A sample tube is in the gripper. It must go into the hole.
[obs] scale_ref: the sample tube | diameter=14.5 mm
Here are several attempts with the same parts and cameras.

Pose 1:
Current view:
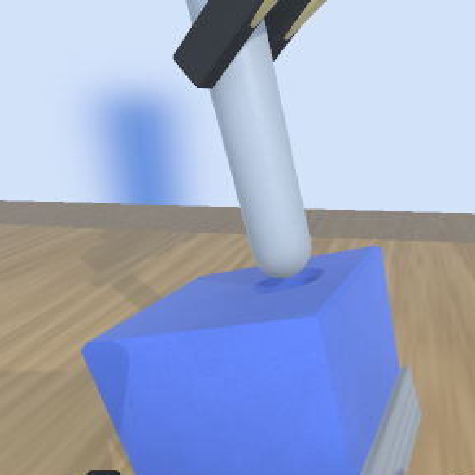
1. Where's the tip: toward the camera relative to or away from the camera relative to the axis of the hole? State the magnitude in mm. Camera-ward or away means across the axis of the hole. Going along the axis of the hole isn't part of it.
away, 0.2 mm
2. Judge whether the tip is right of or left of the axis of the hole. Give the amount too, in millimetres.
right, 0.5 mm
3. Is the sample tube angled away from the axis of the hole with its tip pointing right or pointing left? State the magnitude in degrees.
0°
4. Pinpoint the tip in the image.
[288, 276]
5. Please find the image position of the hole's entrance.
[287, 280]

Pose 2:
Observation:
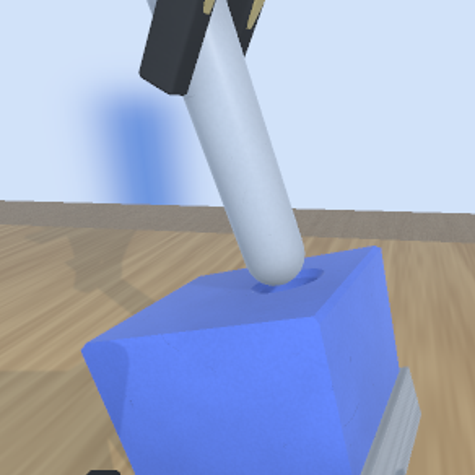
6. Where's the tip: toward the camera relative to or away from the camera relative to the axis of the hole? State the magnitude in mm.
toward, 2.7 mm
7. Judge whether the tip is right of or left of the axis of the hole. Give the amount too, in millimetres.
left, 0.9 mm
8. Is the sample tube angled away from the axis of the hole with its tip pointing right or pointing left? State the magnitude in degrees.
right, 5°
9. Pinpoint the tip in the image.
[284, 282]
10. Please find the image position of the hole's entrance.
[287, 280]

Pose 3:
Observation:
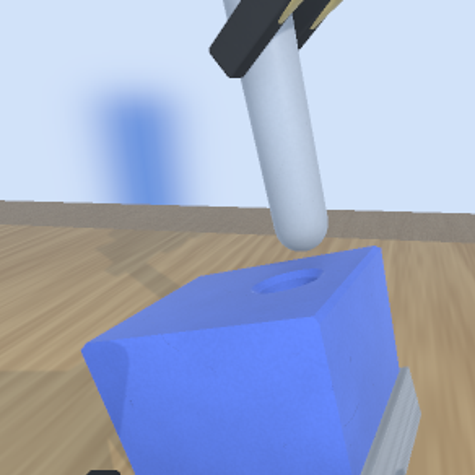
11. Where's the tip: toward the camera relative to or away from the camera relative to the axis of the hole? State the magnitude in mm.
away, 15.9 mm
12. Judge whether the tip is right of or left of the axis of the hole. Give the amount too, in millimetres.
right, 6.5 mm
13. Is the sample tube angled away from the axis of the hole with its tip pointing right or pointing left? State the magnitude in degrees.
left, 1°
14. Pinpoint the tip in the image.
[306, 250]
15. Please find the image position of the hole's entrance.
[287, 280]

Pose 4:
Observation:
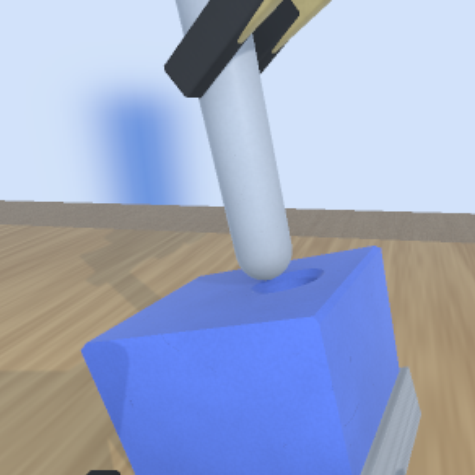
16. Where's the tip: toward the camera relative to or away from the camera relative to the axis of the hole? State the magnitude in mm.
away, 6.0 mm
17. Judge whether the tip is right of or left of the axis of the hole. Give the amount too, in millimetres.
left, 4.3 mm
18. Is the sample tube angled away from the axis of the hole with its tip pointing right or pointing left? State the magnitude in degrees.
left, 2°
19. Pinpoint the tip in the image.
[269, 278]
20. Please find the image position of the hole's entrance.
[287, 280]

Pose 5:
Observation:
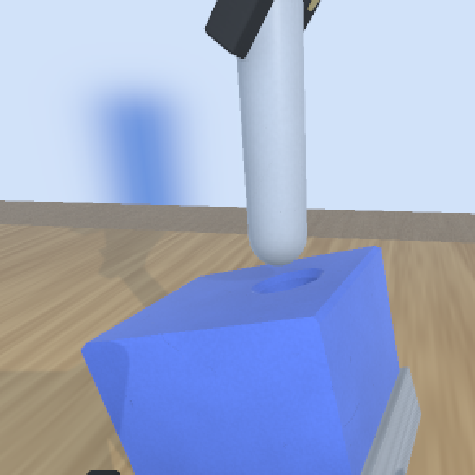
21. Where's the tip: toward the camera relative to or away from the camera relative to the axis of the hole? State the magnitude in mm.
away, 3.0 mm
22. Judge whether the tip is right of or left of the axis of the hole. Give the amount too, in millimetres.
left, 1.1 mm
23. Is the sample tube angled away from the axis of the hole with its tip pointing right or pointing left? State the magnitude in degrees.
left, 11°
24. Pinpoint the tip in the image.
[279, 265]
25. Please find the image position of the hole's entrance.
[287, 280]

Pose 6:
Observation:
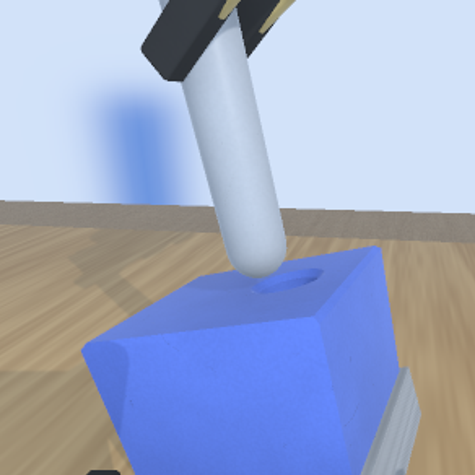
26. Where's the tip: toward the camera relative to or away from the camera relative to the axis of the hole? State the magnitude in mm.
toward, 2.0 mm
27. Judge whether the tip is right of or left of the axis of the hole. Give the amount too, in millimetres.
left, 5.5 mm
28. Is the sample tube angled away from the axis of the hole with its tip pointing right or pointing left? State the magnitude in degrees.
left, 1°
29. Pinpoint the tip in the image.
[263, 276]
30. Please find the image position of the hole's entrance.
[287, 280]

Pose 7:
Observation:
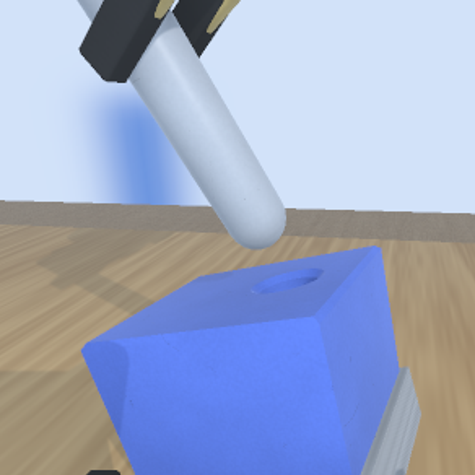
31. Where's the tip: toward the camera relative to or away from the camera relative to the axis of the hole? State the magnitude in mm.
away, 1.4 mm
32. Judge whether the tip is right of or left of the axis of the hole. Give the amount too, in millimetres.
left, 1.7 mm
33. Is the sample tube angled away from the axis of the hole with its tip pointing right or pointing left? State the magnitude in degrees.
right, 18°
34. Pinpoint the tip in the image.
[271, 243]
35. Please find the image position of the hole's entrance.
[287, 280]

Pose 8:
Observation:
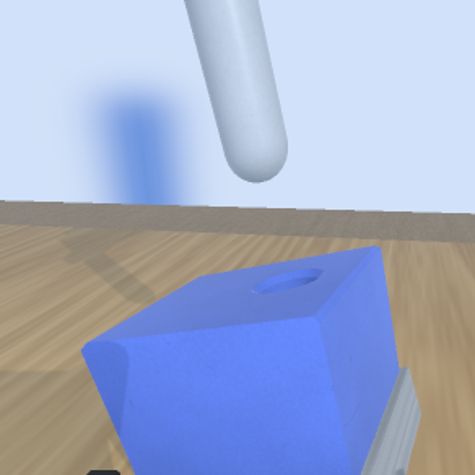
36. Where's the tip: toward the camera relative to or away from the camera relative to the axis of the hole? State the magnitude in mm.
0.0 mm
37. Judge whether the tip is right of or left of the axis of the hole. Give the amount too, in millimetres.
0.0 mm
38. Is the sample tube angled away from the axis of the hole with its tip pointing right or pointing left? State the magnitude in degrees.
0°
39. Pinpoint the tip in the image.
[263, 181]
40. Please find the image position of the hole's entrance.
[287, 280]
